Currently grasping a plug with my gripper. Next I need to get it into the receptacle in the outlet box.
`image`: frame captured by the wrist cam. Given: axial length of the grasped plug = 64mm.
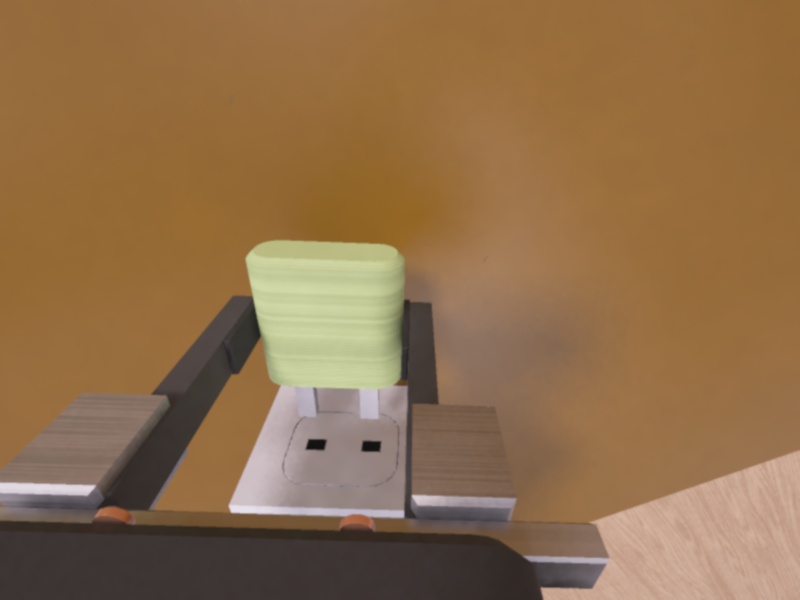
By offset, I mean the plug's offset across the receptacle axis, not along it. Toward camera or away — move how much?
4.0 mm away from the camera.
